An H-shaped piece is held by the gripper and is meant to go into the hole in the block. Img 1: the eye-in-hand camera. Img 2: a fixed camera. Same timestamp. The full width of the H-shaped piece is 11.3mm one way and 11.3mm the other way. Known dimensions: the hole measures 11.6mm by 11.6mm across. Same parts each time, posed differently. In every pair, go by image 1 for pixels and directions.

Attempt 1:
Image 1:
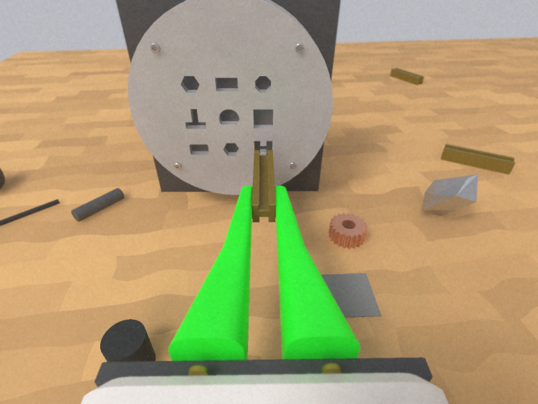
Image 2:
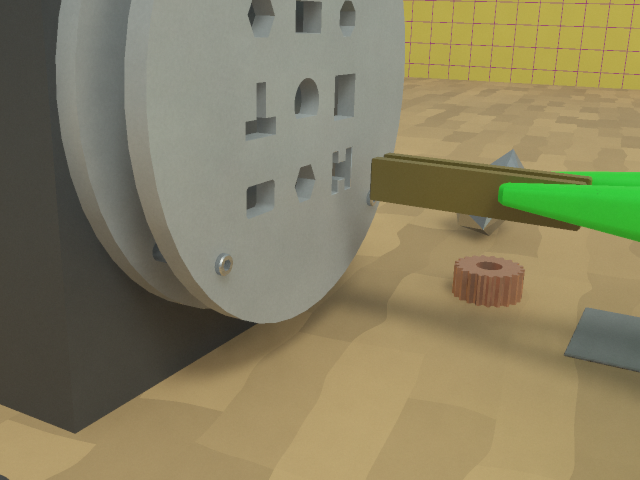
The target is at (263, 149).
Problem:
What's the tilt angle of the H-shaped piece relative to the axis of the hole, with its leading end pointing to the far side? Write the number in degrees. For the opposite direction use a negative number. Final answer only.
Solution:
0.0

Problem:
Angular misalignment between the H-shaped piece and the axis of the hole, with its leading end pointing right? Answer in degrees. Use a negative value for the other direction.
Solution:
0.0

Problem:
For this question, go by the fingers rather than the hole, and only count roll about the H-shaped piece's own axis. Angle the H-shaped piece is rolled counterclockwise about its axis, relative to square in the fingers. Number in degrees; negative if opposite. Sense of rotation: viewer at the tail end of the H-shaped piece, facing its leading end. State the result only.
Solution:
0.0

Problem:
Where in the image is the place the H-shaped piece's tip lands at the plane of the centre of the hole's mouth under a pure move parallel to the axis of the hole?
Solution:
(263, 149)

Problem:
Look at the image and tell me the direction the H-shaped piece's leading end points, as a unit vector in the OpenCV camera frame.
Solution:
[-0.02, -0.60, 0.80]

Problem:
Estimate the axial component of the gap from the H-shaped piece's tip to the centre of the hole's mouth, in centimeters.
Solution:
1.13

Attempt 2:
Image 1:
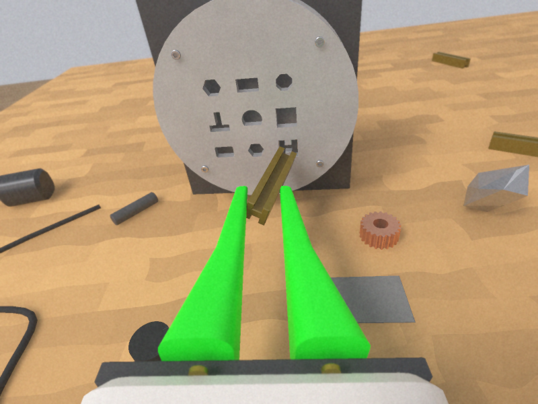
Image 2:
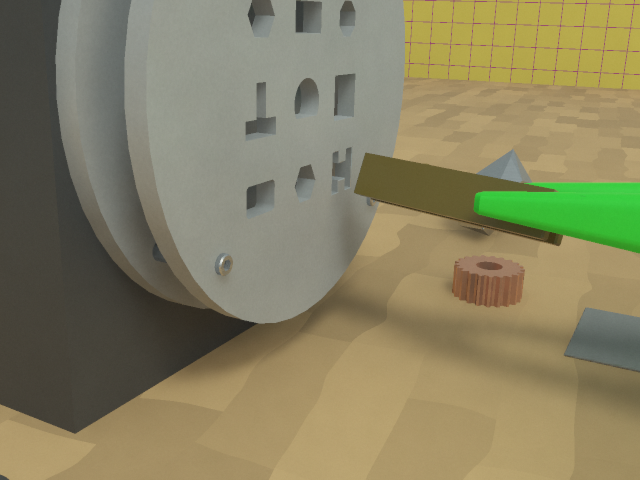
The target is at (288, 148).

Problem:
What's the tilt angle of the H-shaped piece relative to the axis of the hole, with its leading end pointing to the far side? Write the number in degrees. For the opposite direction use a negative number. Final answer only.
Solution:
-2.3

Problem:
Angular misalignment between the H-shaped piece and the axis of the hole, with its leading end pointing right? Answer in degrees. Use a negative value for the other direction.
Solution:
13.4

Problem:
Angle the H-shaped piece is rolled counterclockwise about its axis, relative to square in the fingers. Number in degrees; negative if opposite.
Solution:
-14.9

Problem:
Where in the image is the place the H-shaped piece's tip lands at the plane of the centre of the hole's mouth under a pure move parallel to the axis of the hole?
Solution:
(286, 149)

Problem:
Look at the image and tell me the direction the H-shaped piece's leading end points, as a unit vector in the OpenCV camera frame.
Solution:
[0.30, -0.61, 0.73]

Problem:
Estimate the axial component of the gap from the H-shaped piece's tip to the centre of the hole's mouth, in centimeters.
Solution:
0.94

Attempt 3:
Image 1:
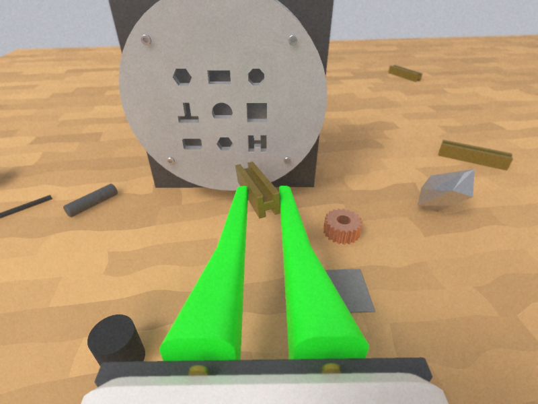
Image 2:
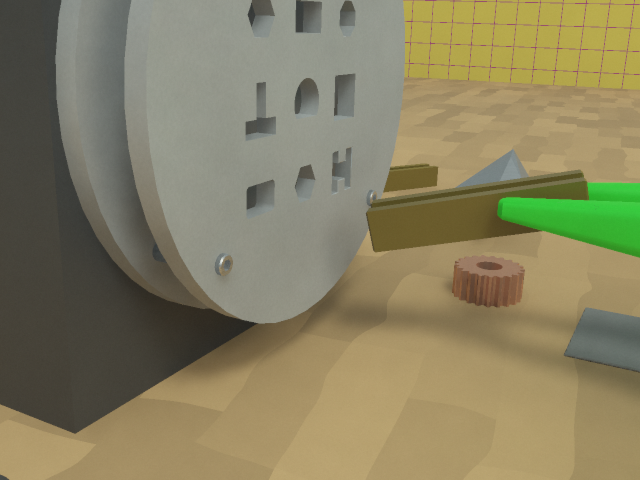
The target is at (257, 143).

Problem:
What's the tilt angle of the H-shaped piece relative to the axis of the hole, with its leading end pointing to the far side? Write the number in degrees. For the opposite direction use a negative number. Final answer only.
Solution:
14.8

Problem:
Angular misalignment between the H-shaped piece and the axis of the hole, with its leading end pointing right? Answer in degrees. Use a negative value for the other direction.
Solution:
-13.9

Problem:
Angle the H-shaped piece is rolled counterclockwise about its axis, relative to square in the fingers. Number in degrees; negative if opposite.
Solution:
7.0

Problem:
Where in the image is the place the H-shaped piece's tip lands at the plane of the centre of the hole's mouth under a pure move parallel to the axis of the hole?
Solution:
(246, 160)

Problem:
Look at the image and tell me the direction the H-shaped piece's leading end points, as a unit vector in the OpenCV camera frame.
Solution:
[-0.28, -0.38, 0.88]

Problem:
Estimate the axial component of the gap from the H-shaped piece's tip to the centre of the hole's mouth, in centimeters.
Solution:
1.37

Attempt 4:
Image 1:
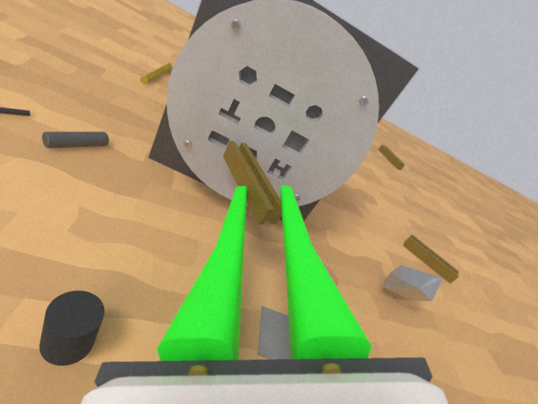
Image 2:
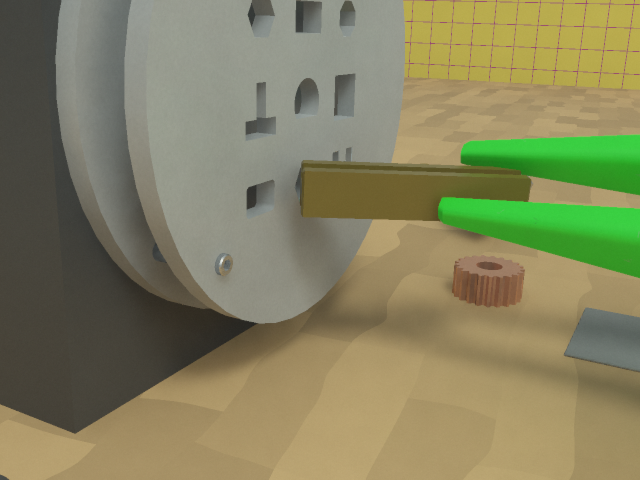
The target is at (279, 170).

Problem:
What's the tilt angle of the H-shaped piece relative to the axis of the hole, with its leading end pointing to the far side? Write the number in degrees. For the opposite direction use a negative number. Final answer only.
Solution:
-10.5

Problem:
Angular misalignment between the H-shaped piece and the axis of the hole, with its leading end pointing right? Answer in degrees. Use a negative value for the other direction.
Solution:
-30.7

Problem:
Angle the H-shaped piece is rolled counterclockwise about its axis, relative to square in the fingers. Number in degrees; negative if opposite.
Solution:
-27.8

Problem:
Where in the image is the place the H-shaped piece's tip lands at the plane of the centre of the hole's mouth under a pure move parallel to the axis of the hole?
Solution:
(235, 146)

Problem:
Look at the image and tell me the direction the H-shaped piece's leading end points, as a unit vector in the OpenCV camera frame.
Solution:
[-0.40, -0.71, 0.58]

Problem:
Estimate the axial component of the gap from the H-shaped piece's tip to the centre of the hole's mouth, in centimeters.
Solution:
0.46
